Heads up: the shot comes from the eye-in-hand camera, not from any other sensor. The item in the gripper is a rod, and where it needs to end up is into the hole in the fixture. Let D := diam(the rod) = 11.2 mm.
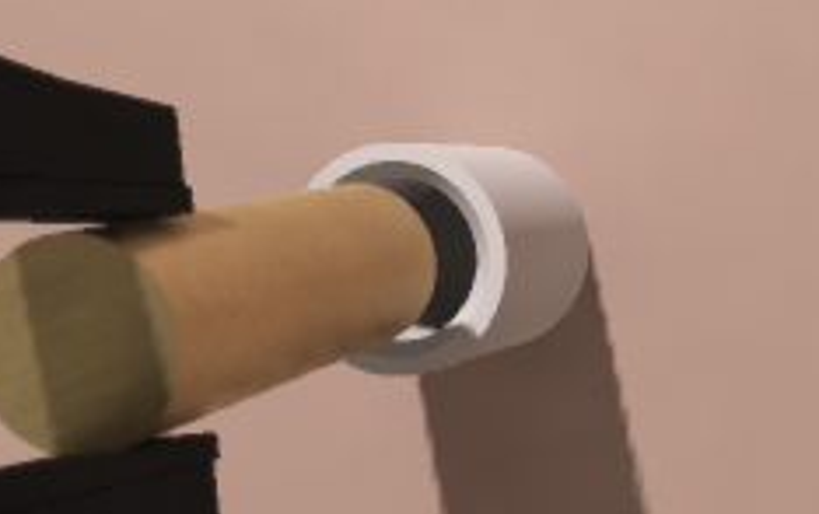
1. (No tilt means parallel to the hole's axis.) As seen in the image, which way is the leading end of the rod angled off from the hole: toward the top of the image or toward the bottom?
top
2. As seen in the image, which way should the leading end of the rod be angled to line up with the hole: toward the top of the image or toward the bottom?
bottom
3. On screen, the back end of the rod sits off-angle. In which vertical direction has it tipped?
Down
